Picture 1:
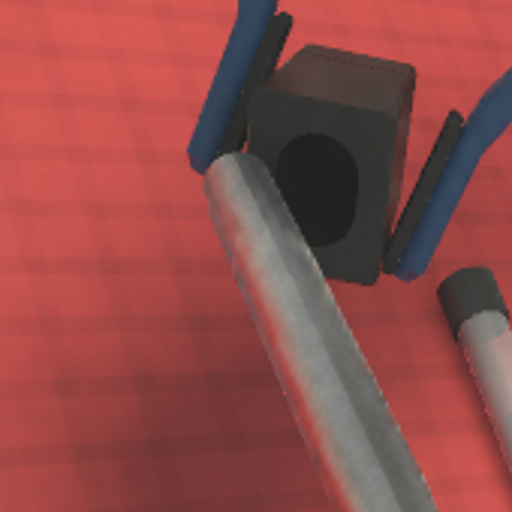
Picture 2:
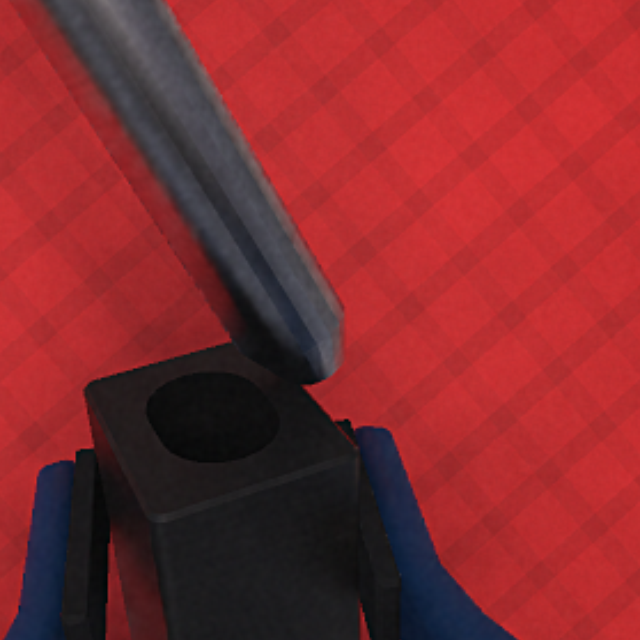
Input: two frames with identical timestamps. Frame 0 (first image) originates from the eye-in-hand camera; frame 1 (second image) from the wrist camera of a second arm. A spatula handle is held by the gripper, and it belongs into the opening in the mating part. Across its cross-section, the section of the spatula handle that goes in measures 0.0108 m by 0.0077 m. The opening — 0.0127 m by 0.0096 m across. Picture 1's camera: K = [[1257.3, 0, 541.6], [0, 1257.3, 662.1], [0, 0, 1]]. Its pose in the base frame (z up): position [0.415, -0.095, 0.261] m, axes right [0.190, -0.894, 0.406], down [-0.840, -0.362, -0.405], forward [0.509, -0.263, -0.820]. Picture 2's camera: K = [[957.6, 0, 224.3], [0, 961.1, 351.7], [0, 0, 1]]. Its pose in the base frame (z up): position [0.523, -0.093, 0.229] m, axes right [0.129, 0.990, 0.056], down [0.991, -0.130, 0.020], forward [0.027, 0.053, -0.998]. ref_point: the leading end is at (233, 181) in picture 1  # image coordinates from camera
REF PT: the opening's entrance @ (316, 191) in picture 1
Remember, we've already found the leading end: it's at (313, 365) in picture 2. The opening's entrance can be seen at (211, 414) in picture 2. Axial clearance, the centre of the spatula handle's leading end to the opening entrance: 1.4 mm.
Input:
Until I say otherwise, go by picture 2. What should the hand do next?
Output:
Swing the spatula handle's back end 26 deg to the right and 4 deg nearer to the camera, pivoting on its leading end. Turn it 15 deg clockwise, as seen from its back end. Shift the spatula handle 8.4 mm to the left and 3.7 mm nearer to the camera. Then push it straight in.

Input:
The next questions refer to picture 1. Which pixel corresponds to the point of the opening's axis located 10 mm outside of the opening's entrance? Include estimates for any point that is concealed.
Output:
(305, 209)

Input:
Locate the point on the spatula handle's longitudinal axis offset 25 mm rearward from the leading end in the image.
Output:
(287, 298)

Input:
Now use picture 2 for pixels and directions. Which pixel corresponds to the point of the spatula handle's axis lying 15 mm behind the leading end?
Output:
(219, 213)

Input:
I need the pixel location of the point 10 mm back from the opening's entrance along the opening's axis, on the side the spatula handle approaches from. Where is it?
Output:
(199, 303)

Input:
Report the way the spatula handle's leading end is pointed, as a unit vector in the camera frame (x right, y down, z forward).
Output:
[0.51, 0.76, 0.41]

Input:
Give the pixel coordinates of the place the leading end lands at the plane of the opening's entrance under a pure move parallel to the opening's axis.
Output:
(313, 380)

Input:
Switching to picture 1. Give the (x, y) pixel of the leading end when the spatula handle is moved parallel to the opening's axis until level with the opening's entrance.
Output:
(235, 179)

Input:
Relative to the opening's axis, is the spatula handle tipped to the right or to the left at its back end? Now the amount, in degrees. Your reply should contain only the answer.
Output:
right, 19 deg

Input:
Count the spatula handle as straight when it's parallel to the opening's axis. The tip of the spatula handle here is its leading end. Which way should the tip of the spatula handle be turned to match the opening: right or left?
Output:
Right
